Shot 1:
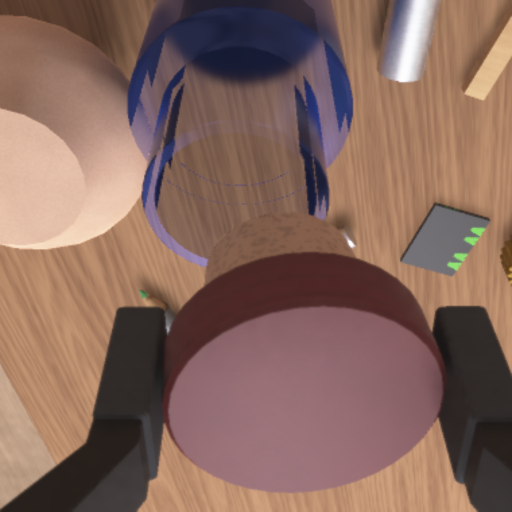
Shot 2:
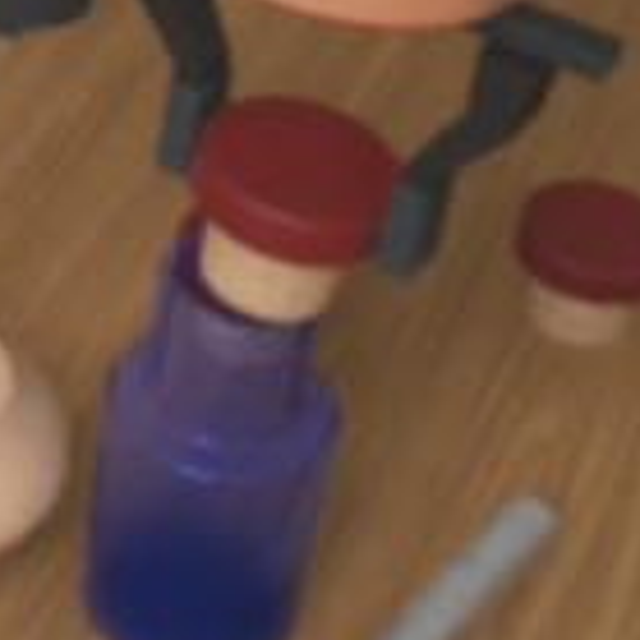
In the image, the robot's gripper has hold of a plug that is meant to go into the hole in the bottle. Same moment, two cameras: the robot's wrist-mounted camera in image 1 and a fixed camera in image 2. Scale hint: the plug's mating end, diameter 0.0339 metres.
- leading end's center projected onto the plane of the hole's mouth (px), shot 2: (259, 315)
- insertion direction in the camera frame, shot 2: [-0.04, 0.83, 0.56]
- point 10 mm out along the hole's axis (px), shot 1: (233, 231)
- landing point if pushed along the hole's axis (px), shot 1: (278, 234)
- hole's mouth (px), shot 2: (243, 279)
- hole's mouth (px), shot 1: (235, 202)
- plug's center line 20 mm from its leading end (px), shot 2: (288, 208)
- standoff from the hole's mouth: 12.6 mm
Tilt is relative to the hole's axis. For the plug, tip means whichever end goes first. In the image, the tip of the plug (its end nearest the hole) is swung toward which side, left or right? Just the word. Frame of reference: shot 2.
left
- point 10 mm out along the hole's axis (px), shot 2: (249, 247)
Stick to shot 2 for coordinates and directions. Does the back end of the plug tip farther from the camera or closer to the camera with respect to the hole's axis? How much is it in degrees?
0°
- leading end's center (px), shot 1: (280, 273)
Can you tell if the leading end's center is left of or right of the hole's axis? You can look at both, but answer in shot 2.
right
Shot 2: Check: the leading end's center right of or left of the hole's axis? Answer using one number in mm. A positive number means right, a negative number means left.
+5.1
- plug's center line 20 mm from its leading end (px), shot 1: (293, 343)
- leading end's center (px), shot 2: (267, 273)
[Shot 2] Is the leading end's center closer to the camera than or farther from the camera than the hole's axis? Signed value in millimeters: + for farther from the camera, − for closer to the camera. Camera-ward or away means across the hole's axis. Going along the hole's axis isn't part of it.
-11.9
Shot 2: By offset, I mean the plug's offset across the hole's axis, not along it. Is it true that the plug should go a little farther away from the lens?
Yes
